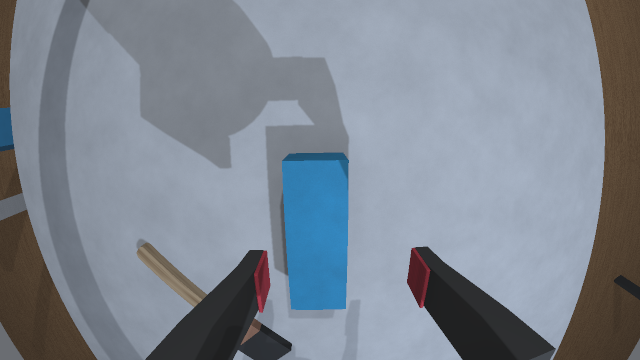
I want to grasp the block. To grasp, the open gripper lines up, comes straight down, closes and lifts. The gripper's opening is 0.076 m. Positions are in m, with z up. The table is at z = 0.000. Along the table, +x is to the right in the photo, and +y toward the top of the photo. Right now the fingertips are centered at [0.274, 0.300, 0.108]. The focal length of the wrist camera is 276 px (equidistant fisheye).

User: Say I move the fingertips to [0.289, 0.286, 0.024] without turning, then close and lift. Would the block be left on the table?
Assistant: Yes

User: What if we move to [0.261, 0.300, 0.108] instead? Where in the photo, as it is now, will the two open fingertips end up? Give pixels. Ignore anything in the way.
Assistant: [246, 267] and [386, 266]

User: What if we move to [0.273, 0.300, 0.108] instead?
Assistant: [268, 268] and [408, 265]
